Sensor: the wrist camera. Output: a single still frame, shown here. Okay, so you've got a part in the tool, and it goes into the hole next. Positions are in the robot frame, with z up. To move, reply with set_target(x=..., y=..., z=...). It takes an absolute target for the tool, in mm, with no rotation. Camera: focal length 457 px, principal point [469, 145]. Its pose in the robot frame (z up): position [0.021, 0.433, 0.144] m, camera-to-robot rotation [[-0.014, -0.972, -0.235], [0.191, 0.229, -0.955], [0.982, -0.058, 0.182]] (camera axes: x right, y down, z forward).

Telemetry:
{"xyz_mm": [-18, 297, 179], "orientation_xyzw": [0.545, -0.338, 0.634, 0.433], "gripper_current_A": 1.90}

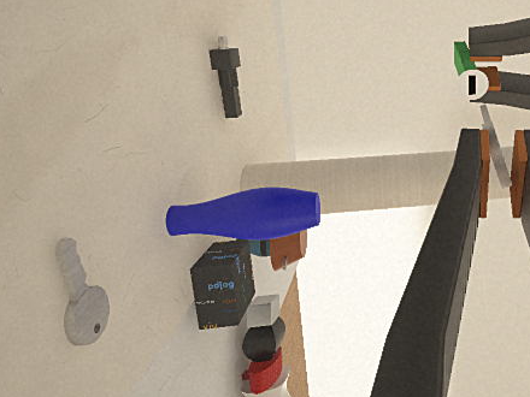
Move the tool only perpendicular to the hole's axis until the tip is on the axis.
set_target(x=-19, y=297, z=178)
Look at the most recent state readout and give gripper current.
1.90 A
